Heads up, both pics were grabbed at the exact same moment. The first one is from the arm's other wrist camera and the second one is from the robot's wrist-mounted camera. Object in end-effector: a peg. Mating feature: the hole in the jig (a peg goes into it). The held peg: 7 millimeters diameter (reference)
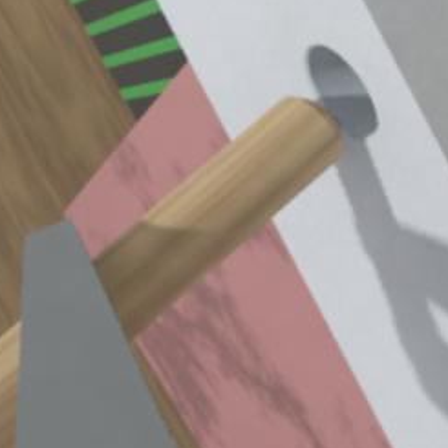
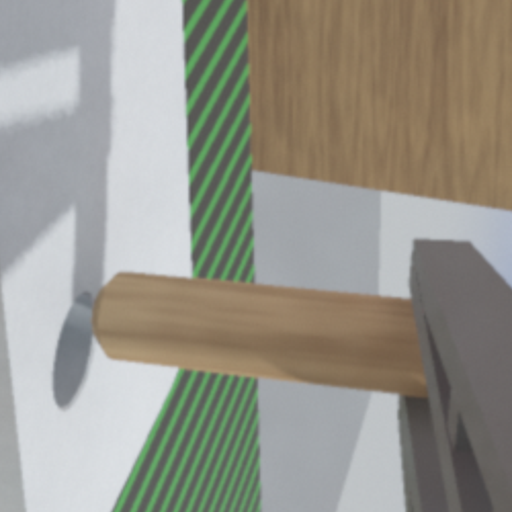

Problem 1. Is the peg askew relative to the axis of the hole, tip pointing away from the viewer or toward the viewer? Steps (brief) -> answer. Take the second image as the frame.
If it were straight, the peg would be seen about 72° from end-on
It's seen about 64° from end-on
Its back end leans 72 - 64 = 8° toward the viewer, so its tip points away from the viewer
Final answer: away

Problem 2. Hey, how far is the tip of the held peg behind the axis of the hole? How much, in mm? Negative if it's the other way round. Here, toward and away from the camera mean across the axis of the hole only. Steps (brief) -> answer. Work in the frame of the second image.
The second image: tip at (104, 313), hole at (75, 351)
The first image: tip at (320, 119), hole at (339, 92)
Let g be the gap along the axis, d the offset away from the second image's camera, and s the offset downward in the second image
s ≈ -3.2 mm
In the second image it looks 1.6 mm out along the axis: 0.95 g + 0.32 d = 1.6
In the first image it looks 1.2 mm across the axis (down is positive): -0.83 d - 0.56 s = 1.2
Solving: g = 1.4 mm, d = 0.7 mm
Final answer: 0.7

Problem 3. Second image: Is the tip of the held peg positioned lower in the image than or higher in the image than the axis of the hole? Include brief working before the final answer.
Tip at (104, 313), hole at (75, 351)
Gap along the axis ≈ 1.5 mm
Pushed straight in, it lands at (87, 310)
Its miss has a component of 41.9 px toward the top of the picture
Scale that way ≈ 12.95 px/mm
Offset = 41.9 / 12.95 = 3.2 mm
Final answer: higher
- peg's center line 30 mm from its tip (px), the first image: (63, 341)
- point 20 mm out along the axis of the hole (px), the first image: (144, 207)
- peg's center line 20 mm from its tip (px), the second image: (344, 339)
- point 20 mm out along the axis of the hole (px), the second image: (322, 399)
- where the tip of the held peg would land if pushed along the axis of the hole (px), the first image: (334, 111)

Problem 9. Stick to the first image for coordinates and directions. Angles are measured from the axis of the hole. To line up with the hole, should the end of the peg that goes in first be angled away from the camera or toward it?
toward

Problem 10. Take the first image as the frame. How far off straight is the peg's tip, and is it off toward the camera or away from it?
2°, away from the camera
